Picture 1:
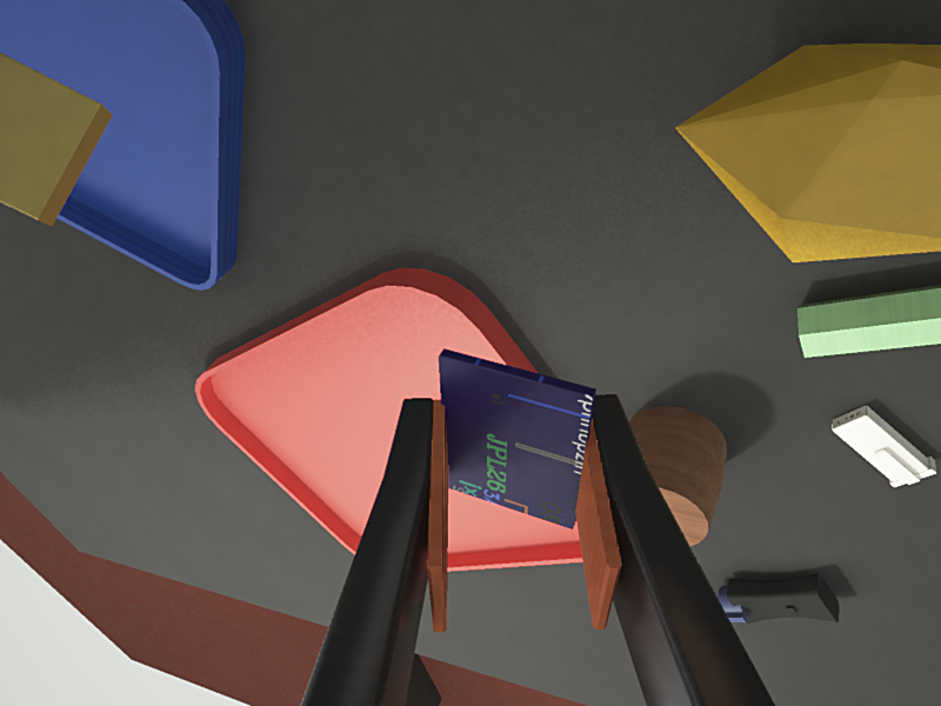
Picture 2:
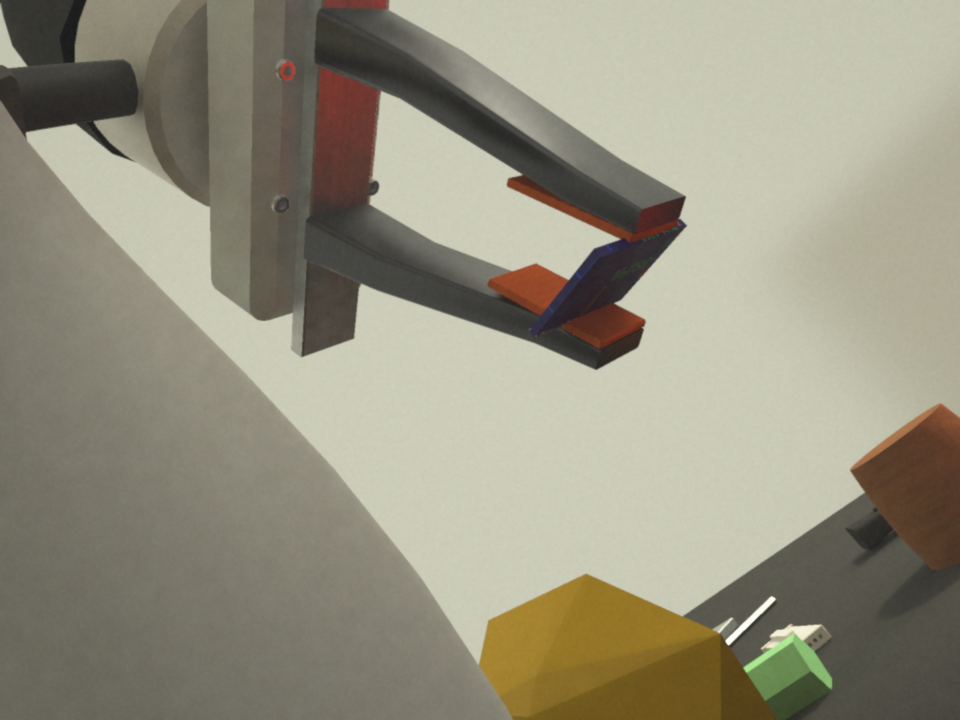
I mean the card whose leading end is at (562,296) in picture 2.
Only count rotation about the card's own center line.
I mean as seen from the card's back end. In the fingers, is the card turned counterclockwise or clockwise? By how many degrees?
24° counterclockwise

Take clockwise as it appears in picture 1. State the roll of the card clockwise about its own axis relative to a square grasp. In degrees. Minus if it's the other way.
+24

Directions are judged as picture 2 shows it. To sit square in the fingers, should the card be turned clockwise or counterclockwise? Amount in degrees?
24° counterclockwise
